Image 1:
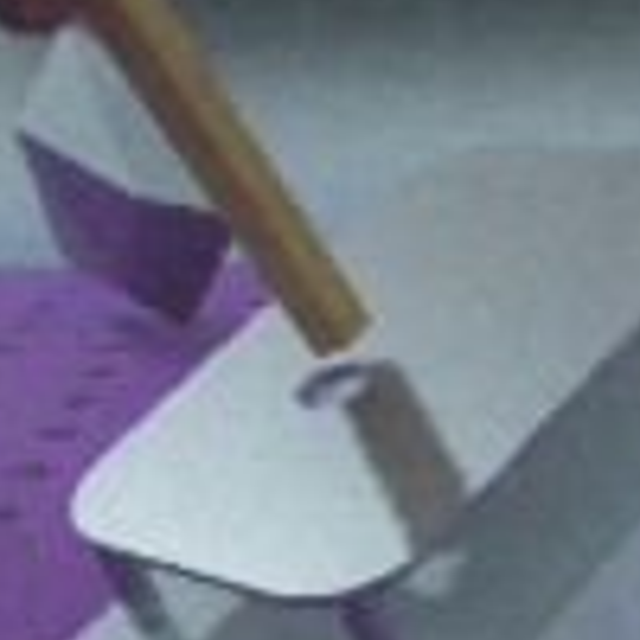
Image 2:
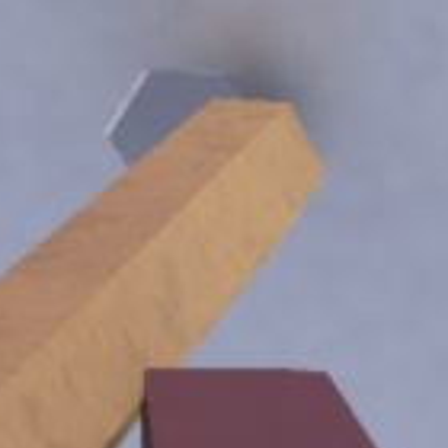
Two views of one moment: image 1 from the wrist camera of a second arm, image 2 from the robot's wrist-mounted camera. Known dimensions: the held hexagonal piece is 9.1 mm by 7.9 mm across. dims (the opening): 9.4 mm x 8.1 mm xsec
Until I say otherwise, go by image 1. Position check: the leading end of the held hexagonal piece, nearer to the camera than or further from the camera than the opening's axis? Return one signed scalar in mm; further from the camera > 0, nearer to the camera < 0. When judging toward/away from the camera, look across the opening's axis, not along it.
3
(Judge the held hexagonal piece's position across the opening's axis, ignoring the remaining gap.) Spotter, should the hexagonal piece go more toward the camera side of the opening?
Yes
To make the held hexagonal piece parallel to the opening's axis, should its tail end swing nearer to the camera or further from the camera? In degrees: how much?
1 degree further
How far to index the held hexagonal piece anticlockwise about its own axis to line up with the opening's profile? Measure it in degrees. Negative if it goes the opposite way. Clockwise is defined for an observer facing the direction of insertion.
-1
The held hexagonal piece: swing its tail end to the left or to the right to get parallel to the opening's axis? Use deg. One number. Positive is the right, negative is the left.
11
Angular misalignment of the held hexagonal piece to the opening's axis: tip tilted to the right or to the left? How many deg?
11 degrees right
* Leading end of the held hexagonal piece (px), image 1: [339, 332]
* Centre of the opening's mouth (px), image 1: [331, 385]
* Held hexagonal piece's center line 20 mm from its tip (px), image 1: [254, 204]
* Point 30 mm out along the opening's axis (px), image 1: [246, 167]
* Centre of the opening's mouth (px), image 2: [185, 139]
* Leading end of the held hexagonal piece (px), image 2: [249, 166]
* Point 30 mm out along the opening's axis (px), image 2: [164, 309]
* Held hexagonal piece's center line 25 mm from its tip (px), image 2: [166, 252]
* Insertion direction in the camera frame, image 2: [0.10, -0.15, 0.98]
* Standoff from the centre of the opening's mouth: 5 mm
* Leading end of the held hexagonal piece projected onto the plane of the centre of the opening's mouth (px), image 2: [250, 142]
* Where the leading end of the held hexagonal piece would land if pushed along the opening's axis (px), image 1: [351, 365]
